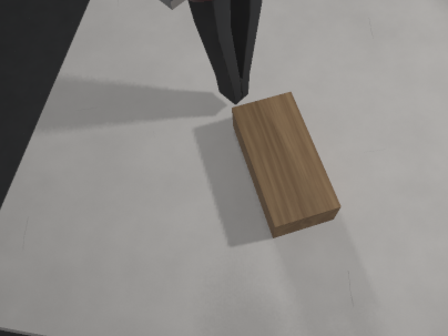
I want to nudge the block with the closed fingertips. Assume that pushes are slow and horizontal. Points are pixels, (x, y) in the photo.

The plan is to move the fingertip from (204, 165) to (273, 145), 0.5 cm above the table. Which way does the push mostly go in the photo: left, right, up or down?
right

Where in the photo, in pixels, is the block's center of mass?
(282, 163)

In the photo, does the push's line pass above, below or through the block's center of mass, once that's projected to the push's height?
Above it

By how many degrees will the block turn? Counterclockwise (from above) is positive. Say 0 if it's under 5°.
-33
